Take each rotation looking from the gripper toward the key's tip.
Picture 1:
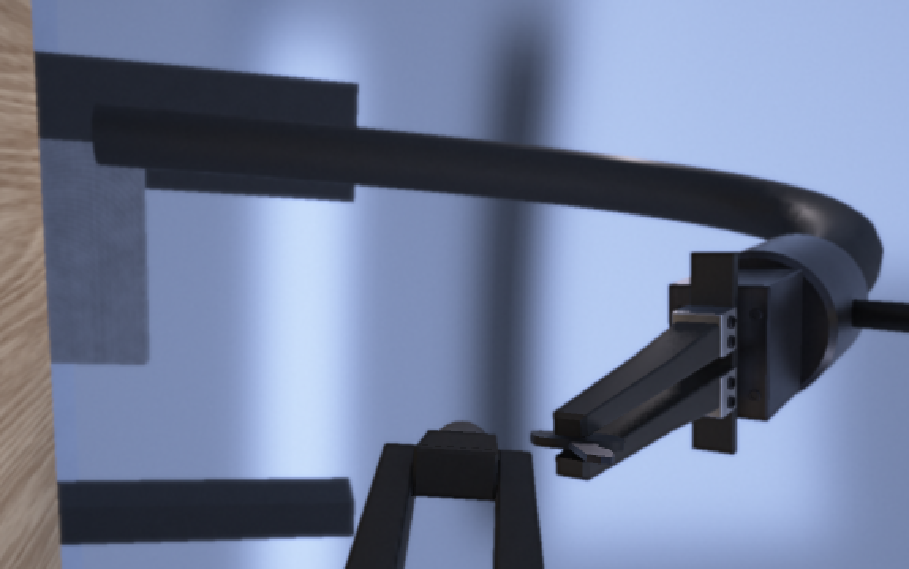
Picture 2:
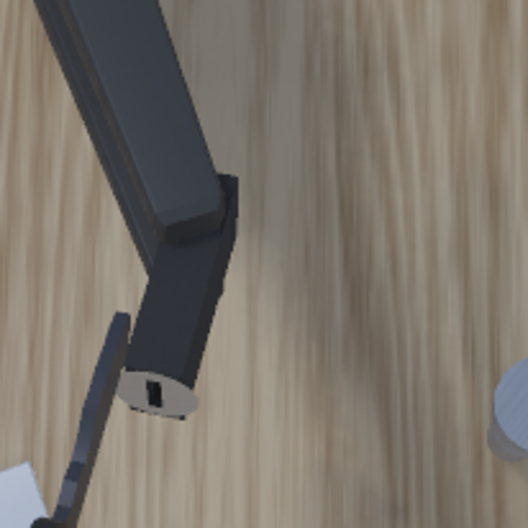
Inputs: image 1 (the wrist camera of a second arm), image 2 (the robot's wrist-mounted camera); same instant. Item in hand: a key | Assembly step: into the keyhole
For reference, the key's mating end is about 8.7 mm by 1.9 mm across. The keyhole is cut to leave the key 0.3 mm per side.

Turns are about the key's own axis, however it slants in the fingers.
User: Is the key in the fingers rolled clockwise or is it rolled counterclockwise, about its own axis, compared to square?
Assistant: counterclockwise
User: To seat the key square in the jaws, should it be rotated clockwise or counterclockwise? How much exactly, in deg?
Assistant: clockwise, 8°
